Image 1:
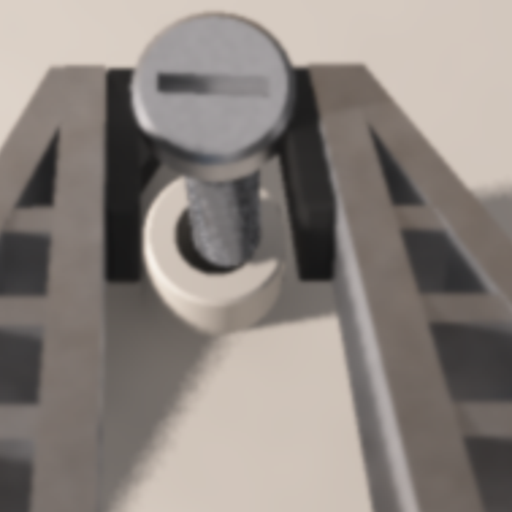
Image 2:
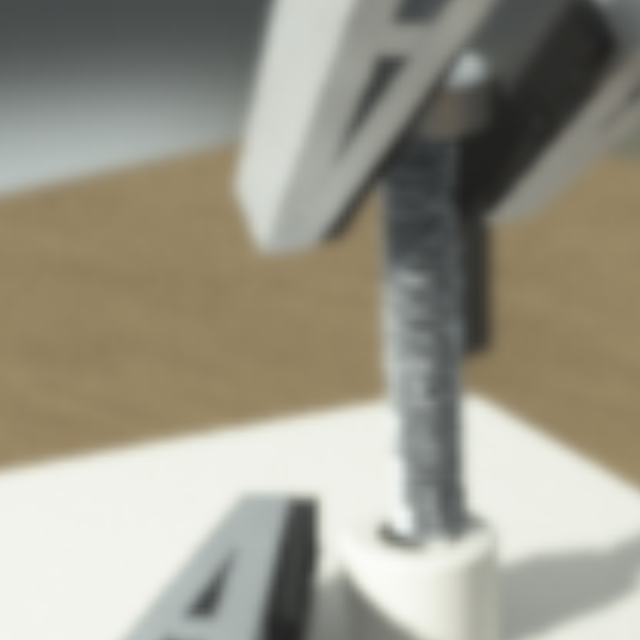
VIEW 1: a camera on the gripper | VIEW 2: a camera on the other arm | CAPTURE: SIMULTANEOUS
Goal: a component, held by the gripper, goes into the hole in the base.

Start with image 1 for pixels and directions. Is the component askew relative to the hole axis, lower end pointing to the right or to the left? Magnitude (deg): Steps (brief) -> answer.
Lower end at (227, 234)
30 mm back along its center line: (216, 117)
If it were straight, that would be at (238, 101)
The difference has a component of 20.3 px to the left
At about 13.82 px/mm, that's 20.3 / 13.82 = 1.5 mm
Its top leans asin(1.5 / 30) = 3° that way, so its lower end points to the right
So: right, 3°
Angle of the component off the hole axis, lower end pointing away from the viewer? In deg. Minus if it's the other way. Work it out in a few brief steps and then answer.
If it were straight, the component would be seen about 19° from end-on
It's seen about 16° from end-on
Its top leans 19 - 16 = 3° toward the viewer, so its lower end points away from the viewer
So: +3
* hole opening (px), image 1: (216, 235)
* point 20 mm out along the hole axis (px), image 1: (221, 152)
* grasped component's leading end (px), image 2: (431, 525)
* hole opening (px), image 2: (420, 532)
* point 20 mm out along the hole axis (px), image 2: (415, 286)
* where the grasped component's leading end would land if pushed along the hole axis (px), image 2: (431, 529)
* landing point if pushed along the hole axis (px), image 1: (227, 235)
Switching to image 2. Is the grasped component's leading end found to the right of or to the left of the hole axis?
right
